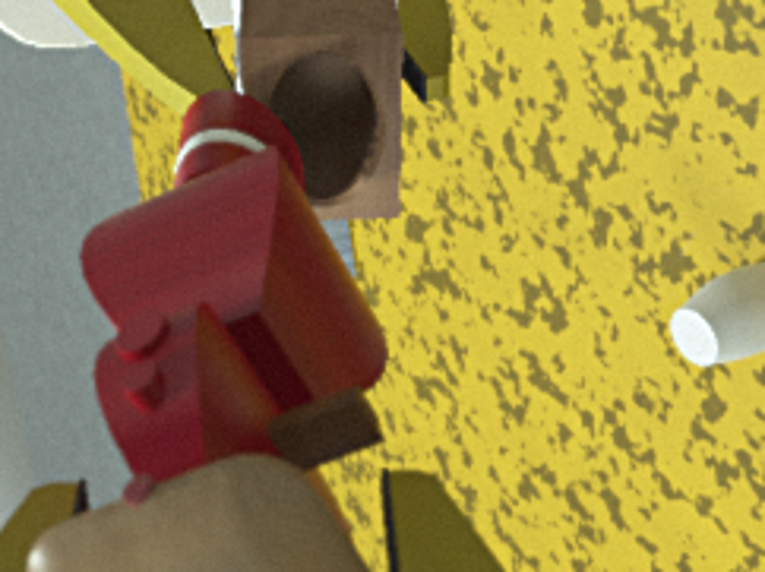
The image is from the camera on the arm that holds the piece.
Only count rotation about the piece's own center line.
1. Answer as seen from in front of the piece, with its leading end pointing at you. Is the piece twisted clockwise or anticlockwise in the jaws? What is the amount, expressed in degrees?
24.8° clockwise

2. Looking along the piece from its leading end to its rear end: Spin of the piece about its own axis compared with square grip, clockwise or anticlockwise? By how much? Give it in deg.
24.8° clockwise
